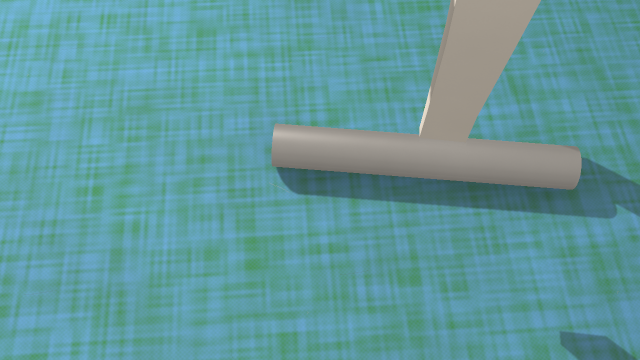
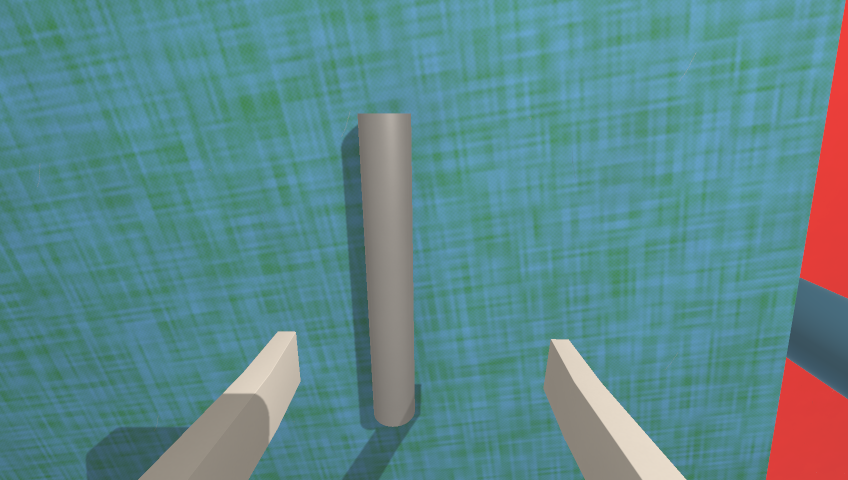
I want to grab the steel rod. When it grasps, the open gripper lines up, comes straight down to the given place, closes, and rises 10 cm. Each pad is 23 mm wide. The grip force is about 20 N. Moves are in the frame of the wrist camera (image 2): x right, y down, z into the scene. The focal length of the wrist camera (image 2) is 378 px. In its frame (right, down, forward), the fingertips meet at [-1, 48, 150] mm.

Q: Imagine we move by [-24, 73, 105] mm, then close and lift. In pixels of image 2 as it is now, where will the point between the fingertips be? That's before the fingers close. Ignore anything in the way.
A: [387, 418]

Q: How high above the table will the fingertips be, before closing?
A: 12 mm

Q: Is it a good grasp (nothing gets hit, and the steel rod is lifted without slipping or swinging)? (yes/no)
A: no
